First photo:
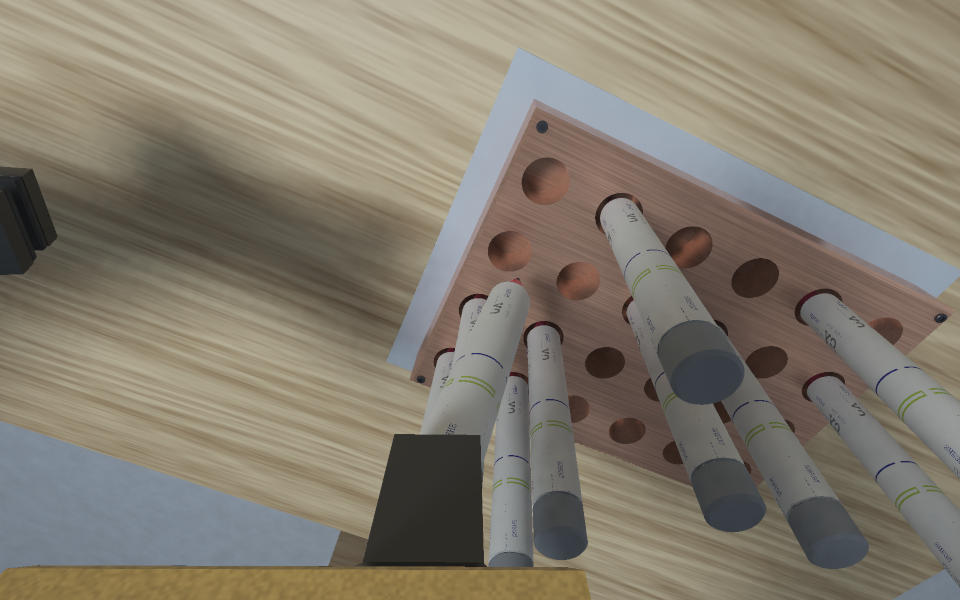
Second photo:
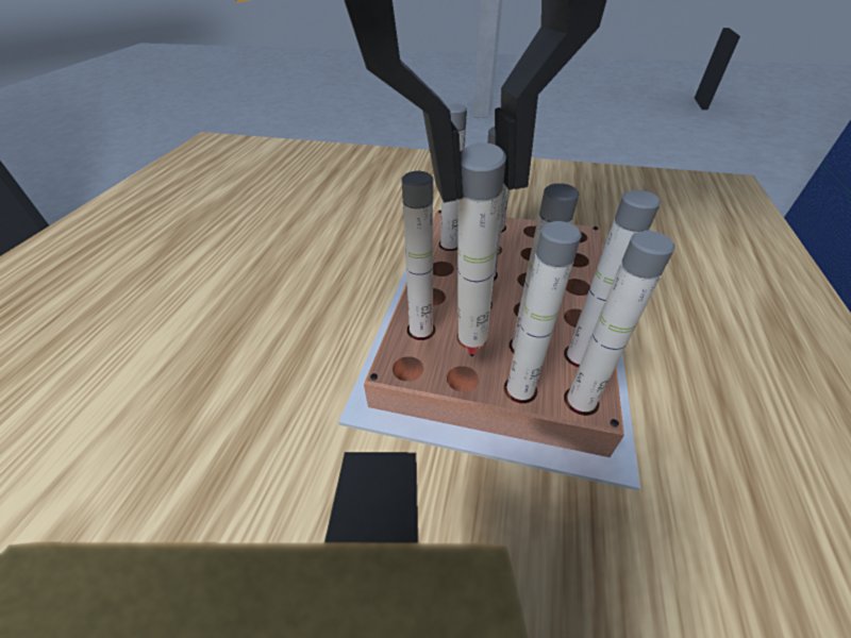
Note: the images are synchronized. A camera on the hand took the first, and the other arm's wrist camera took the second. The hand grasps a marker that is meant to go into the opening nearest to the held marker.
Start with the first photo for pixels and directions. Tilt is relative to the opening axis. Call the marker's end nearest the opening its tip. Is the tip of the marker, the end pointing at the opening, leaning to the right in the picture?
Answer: Yes

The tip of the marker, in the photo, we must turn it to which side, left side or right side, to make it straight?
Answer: left

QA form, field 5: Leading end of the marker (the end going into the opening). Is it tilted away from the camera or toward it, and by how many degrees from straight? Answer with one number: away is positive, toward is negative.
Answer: 5°

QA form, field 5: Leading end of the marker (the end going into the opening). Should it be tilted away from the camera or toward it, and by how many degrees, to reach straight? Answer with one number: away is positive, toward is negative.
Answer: -5°

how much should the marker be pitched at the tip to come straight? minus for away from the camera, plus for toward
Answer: +5°

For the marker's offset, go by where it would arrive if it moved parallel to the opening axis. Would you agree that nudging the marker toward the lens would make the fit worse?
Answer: No

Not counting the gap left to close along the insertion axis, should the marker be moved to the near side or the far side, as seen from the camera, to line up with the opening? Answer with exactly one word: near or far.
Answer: near

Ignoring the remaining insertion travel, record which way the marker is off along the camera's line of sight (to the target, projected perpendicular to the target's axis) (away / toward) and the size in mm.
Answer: Away, 5.9 mm

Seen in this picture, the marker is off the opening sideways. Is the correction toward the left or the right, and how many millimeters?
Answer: Toward the left, 3.8 mm
